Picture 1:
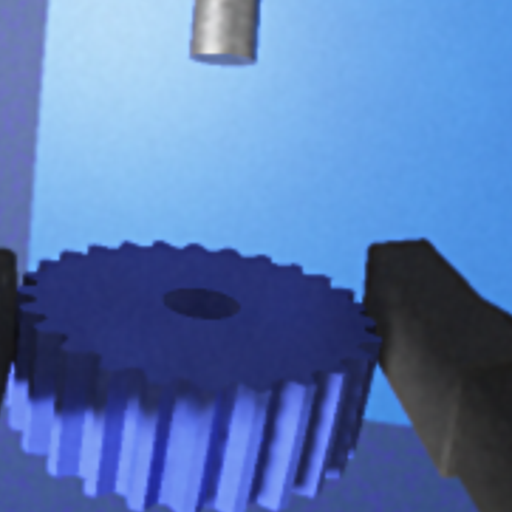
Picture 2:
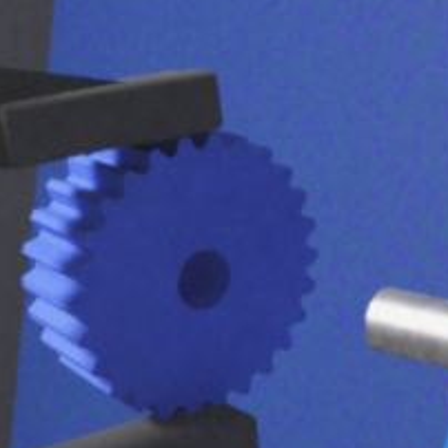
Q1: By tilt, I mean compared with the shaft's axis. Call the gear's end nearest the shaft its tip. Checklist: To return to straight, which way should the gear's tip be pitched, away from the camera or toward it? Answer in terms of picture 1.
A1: The tip should be pitched 17° away from the camera.
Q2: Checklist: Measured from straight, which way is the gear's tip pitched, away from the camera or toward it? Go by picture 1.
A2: The tip is pitched 17° toward the camera.
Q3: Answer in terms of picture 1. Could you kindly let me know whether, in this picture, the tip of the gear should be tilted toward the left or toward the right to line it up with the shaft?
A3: The tip should be tilted toward the left.
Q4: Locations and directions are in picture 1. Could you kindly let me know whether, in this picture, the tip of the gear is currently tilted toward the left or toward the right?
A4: The tip is tilted toward the right.
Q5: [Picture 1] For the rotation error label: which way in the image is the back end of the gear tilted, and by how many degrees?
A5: Left, 3°
